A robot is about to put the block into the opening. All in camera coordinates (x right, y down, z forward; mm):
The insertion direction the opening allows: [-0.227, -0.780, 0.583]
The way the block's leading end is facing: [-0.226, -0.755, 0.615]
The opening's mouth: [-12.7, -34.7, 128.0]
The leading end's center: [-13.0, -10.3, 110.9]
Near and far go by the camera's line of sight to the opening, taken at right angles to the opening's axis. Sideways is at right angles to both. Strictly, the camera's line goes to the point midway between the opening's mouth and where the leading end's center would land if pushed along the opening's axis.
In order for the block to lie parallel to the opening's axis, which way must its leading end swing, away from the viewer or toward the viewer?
toward
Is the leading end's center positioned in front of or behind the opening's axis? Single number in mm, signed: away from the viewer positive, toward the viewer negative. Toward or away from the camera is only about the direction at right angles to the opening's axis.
0.2
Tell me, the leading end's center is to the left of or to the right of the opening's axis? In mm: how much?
7.1 mm left
